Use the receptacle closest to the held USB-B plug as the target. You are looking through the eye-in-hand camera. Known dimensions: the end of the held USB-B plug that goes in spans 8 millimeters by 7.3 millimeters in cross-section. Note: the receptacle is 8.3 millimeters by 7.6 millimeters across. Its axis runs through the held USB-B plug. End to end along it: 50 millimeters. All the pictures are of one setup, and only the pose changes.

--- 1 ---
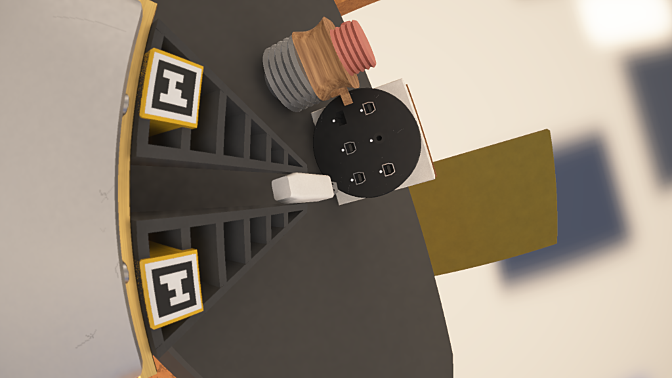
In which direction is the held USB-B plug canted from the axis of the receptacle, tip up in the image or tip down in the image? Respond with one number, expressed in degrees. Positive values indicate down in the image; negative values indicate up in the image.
9
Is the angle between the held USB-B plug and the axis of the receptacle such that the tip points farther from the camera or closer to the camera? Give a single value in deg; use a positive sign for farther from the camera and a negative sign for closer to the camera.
-1
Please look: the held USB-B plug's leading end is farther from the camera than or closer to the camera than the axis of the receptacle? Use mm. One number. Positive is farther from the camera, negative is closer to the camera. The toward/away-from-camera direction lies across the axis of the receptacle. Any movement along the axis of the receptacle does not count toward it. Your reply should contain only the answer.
-2
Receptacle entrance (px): (359, 177)
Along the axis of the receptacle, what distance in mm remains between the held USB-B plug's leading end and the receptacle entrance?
Hard to tell from this far: about 47 to 71 mm. A closer look would settle it.

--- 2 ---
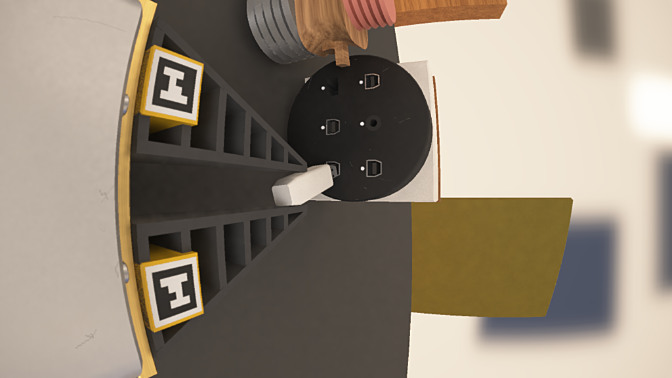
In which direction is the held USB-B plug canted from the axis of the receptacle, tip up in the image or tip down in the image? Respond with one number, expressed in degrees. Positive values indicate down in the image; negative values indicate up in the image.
-15
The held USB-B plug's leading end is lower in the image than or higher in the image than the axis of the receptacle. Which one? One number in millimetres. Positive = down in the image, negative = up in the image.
1
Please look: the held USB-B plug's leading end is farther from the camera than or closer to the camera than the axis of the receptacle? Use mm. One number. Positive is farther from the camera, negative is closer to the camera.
0
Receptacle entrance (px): (332, 169)
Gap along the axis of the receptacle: 2 mm

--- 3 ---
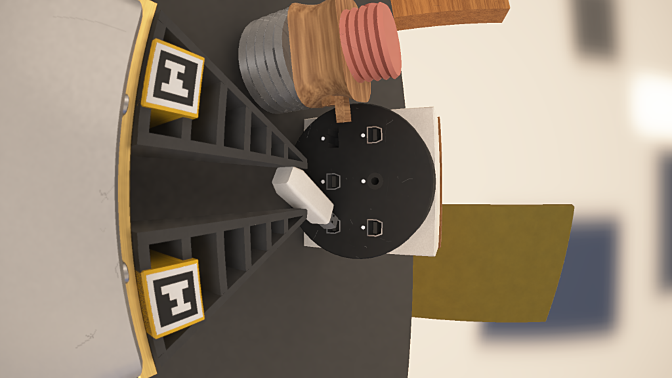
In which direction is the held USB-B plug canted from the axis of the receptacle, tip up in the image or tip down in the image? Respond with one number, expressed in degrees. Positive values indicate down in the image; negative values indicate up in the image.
30
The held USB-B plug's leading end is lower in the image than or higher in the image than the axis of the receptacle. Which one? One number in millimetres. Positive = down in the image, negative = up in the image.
-2
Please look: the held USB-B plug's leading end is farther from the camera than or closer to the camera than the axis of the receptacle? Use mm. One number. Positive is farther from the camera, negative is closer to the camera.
-1
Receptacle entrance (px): (333, 225)
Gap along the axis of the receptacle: 4 mm

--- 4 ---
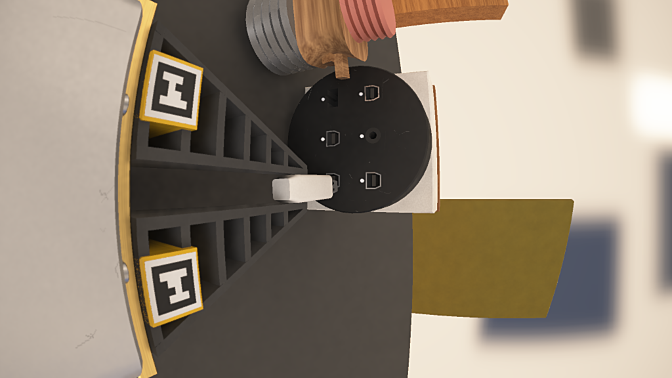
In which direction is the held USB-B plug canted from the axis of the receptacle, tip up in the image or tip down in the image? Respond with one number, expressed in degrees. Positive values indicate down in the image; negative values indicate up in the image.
-2
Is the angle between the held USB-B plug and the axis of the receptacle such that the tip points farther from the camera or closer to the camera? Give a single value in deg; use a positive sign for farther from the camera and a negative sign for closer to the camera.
0
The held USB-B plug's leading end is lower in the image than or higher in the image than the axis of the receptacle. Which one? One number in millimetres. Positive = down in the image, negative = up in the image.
3
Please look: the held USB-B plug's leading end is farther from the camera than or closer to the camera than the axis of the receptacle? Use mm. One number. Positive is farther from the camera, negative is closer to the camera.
-1
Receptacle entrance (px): (332, 181)
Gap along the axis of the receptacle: 3 mm

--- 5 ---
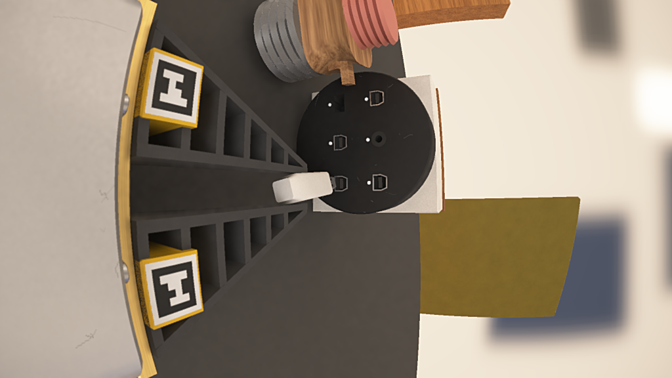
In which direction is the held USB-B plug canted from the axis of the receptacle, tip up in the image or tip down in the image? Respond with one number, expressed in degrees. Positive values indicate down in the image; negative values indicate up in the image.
-4
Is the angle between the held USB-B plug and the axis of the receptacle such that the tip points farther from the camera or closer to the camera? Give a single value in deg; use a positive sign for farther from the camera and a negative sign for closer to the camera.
4
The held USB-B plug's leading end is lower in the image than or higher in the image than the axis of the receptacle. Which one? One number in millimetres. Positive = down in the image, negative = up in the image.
0
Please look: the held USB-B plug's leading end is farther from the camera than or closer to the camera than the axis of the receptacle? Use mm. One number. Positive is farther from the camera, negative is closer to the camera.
2
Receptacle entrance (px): (340, 183)
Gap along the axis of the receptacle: 11 mm
